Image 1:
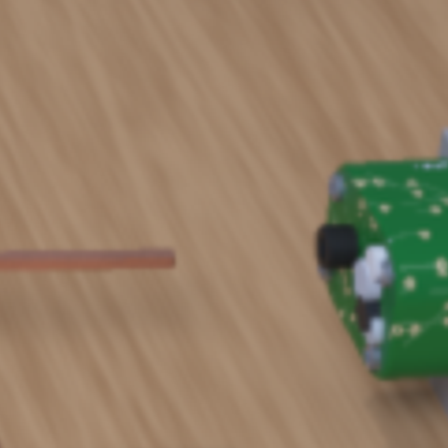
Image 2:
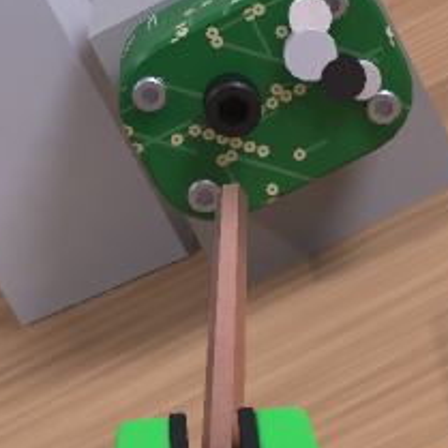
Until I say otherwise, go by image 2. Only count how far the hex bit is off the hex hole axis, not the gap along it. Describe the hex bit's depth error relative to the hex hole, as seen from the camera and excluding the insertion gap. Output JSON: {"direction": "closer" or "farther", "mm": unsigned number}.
{"direction": "farther", "mm": 3.1}
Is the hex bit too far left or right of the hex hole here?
left
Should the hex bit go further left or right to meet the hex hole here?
right
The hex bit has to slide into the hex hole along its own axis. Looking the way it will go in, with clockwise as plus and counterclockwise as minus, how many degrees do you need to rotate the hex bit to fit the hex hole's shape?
-22.4°
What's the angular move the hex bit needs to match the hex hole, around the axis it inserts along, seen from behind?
22.4 degrees counterclockwise
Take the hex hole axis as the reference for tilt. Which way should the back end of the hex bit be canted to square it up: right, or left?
It should be canted right.
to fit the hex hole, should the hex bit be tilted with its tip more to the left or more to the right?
left
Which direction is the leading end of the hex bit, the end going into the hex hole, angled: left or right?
right
